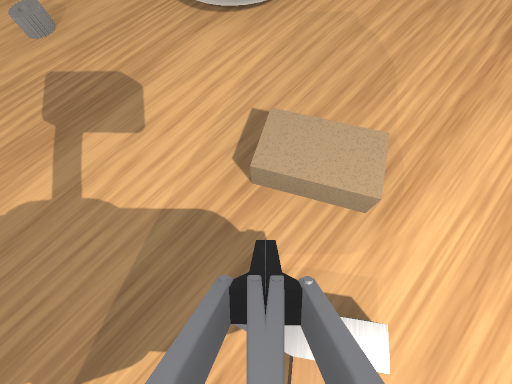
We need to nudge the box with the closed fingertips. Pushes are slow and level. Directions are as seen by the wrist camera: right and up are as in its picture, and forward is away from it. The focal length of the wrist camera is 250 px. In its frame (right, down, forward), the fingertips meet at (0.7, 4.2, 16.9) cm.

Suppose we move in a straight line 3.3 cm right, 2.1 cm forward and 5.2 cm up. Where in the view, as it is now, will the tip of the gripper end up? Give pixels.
(307, 178)

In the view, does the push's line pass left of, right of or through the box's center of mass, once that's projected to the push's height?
Through it

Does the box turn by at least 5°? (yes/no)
no
